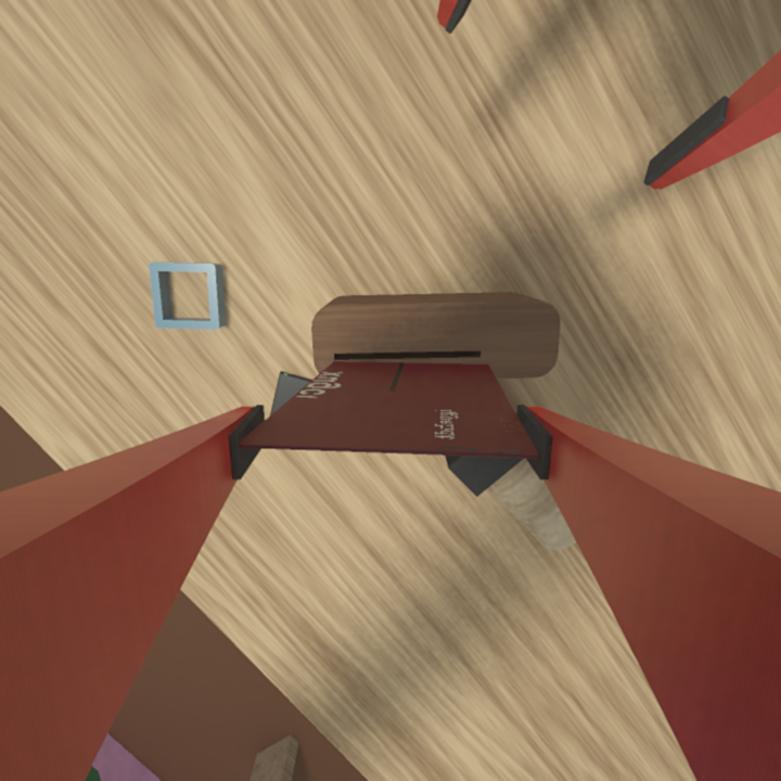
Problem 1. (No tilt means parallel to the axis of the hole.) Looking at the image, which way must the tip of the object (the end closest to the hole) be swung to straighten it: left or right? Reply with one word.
left
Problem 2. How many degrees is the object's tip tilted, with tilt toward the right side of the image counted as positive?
5°
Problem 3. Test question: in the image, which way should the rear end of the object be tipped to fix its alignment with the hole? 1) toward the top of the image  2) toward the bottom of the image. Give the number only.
2
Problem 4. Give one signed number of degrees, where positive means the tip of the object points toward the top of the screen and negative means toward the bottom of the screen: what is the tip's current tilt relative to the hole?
-2
